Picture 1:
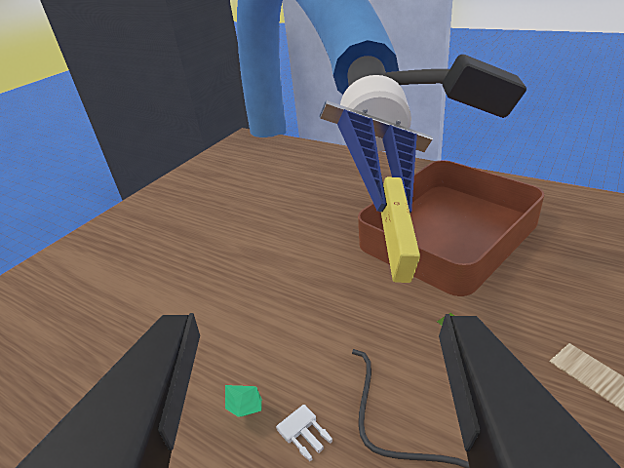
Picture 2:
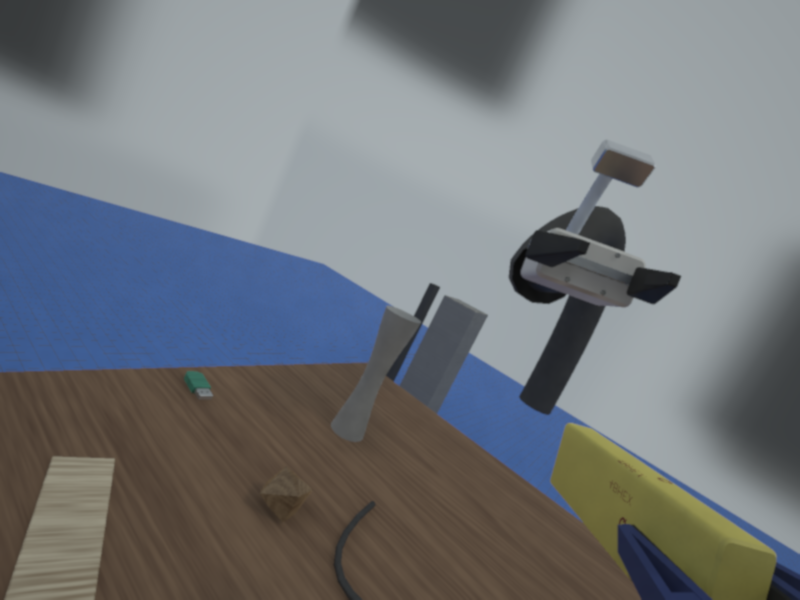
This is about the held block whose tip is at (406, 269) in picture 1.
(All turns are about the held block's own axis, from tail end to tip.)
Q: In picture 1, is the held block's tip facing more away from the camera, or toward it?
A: Toward
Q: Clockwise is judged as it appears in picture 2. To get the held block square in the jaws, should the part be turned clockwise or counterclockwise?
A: Counterclockwise
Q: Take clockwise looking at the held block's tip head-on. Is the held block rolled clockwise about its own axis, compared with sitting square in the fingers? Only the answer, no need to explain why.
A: No
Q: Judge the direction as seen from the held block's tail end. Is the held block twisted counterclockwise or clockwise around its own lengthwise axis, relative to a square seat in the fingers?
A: Clockwise
